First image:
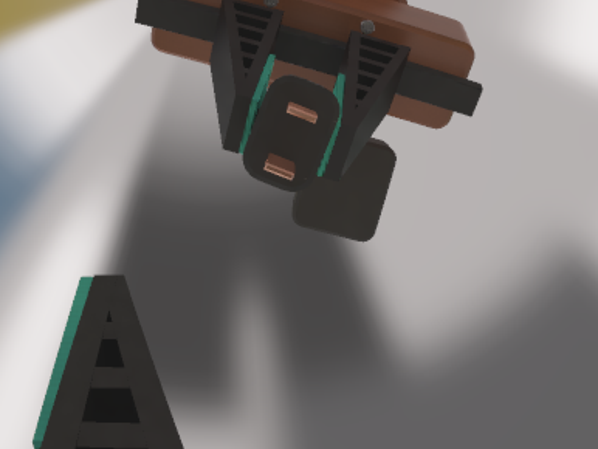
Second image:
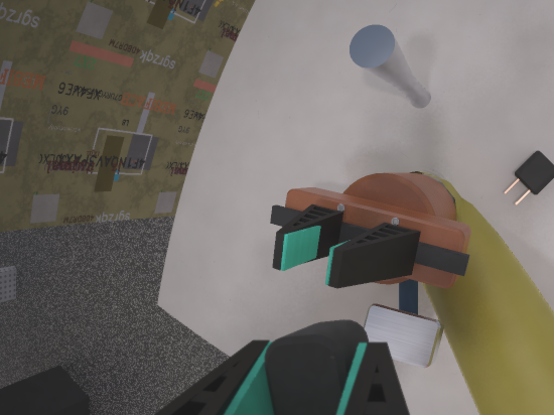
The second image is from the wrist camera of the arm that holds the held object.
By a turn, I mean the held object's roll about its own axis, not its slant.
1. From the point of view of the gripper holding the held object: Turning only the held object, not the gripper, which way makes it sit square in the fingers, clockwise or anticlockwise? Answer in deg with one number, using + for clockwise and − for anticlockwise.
6
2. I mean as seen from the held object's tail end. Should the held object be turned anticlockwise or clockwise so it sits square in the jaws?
clockwise
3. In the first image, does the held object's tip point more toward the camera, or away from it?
toward
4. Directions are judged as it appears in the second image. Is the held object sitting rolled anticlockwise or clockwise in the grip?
anticlockwise
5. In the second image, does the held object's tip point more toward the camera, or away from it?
away
